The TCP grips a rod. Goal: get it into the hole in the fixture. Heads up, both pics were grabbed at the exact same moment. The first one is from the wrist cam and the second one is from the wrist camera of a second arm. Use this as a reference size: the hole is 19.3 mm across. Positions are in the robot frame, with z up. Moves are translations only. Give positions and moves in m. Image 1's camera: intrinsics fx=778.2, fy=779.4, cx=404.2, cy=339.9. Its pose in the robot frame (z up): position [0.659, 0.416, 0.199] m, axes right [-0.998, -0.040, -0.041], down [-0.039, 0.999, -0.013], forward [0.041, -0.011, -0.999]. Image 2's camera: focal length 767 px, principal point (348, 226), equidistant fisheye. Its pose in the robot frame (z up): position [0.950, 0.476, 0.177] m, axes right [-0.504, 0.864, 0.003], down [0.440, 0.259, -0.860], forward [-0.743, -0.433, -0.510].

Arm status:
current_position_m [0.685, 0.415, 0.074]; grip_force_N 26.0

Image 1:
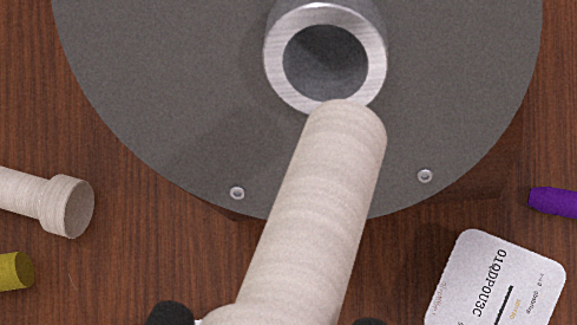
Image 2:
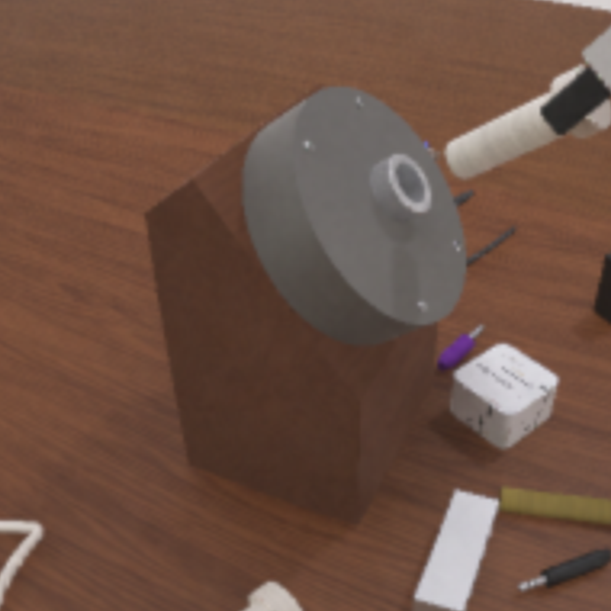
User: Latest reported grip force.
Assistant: 26.0 N
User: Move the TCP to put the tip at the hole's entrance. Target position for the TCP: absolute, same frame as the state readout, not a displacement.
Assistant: [0.692, 0.396, 0.061]
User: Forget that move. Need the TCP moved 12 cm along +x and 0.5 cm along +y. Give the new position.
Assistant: [0.805, 0.420, 0.074]
